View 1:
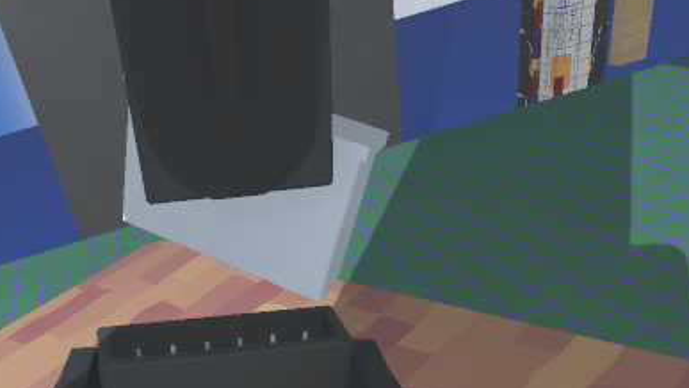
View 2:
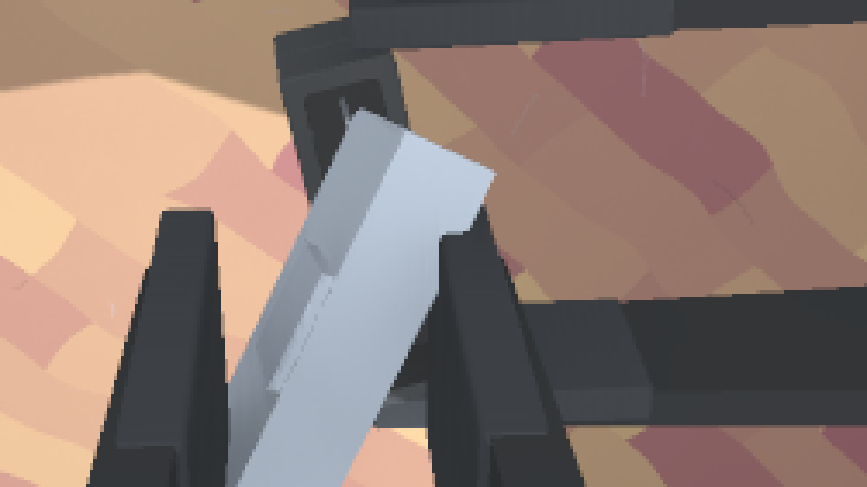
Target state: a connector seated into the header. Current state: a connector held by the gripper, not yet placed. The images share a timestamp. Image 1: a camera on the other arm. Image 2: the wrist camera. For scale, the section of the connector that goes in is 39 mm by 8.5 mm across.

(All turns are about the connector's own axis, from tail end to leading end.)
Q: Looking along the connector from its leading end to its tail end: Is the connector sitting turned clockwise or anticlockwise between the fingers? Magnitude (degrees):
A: Anticlockwise, 27°

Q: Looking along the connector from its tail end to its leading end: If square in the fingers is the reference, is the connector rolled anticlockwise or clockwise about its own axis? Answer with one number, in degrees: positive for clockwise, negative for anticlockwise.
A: 27

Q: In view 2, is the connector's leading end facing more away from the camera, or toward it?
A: Away

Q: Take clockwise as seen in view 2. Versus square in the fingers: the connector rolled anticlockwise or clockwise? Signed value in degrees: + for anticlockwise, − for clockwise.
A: -27
